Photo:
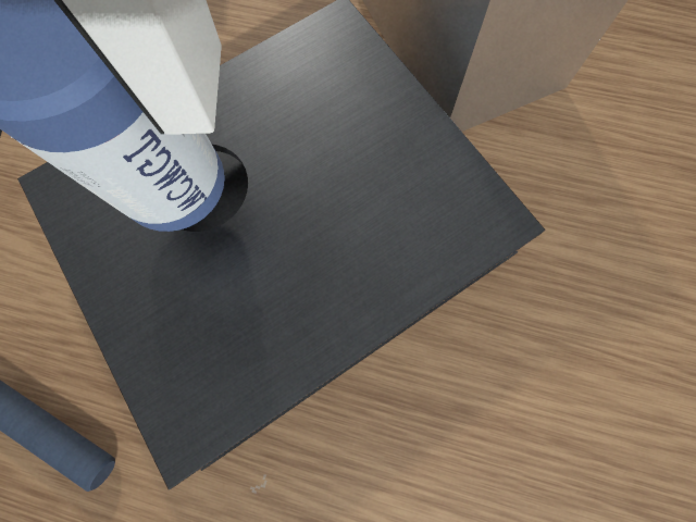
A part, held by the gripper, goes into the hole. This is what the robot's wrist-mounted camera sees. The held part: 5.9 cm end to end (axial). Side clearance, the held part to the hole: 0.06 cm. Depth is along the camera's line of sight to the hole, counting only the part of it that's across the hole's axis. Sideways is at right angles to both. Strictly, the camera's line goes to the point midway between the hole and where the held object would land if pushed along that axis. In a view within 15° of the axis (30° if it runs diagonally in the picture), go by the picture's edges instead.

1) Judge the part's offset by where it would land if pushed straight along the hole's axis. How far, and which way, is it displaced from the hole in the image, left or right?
5.3 mm left
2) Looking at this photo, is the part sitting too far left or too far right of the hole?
It's sitting too far left.
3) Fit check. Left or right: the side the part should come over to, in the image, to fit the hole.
Right
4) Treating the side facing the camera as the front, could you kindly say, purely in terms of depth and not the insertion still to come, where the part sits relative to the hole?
In front of it
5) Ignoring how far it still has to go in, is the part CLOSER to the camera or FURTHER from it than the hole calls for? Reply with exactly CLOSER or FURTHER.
CLOSER
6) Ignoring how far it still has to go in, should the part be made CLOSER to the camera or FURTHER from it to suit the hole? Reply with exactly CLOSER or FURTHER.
FURTHER
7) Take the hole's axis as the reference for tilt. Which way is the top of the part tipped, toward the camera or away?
toward
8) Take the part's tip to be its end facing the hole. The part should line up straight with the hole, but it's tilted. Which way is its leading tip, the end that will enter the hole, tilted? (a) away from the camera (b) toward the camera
a
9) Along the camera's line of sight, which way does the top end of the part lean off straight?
Toward the camera
